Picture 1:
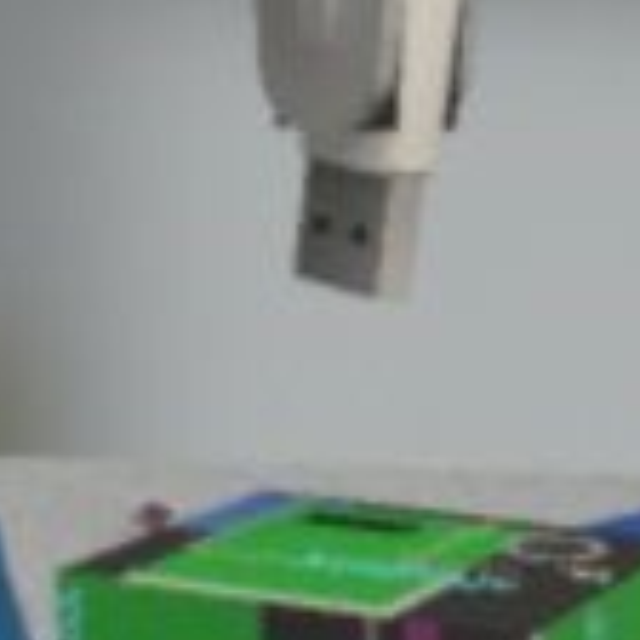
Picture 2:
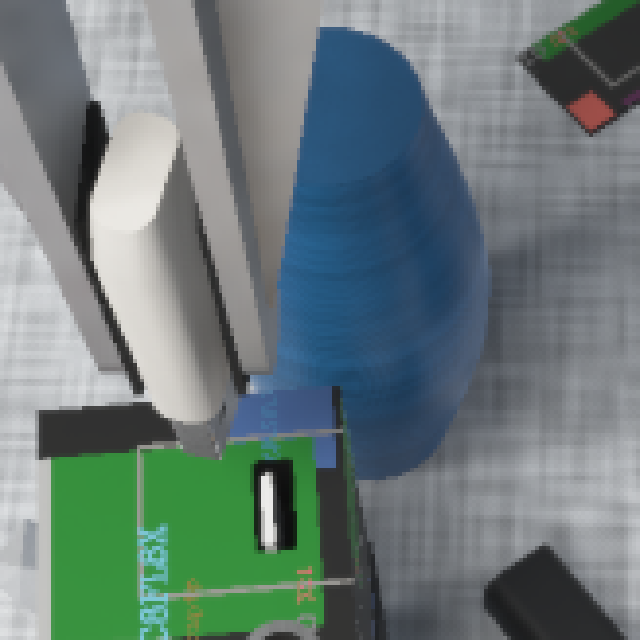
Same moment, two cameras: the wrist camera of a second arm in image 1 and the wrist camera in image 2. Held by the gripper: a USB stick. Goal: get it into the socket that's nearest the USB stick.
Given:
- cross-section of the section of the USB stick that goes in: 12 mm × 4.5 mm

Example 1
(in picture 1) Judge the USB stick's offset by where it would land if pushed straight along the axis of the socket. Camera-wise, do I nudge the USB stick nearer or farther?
farther

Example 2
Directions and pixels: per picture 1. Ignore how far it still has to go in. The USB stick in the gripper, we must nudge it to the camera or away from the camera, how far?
Away from the camera, 3.0 mm.

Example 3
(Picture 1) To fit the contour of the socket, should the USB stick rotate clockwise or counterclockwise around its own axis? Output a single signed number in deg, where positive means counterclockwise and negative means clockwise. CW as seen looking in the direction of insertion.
19

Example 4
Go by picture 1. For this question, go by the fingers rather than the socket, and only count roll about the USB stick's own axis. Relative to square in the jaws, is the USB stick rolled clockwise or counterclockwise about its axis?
clockwise

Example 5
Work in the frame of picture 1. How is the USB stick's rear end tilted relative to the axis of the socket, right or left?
right

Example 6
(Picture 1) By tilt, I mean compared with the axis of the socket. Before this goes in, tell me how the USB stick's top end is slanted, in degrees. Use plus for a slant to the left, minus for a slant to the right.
-6°
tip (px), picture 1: (350, 288)
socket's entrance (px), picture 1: (360, 523)
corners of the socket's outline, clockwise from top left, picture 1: (291, 521), (316, 511), (430, 525), (406, 536)
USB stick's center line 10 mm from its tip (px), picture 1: (362, 185)
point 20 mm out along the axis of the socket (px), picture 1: (363, 323)
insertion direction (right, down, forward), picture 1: [-0.03, 0.93, 0.36]
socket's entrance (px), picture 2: (274, 505)
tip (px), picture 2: (216, 408)
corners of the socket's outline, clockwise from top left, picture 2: (251, 462), (292, 458), (297, 549), (255, 553)
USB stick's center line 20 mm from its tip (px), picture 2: (187, 323)
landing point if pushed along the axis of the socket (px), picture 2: (248, 509)
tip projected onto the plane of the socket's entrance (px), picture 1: (347, 530)
